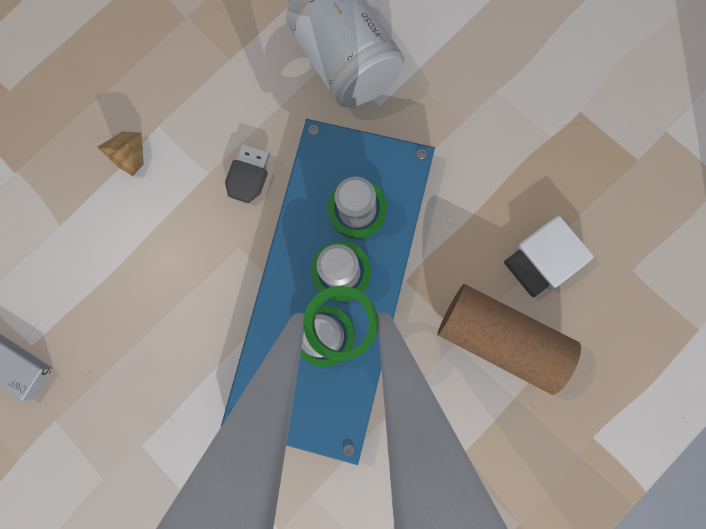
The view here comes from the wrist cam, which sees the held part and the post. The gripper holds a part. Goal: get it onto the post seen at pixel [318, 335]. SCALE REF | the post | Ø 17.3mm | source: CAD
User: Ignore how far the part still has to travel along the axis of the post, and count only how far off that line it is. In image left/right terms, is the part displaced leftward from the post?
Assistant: No
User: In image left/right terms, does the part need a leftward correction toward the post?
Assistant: Yes
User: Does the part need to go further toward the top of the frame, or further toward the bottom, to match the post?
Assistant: Further toward the bottom
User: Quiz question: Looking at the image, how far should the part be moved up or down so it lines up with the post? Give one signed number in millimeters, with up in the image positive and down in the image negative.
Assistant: -5 mm
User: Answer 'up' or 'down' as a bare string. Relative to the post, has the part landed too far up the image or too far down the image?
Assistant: up
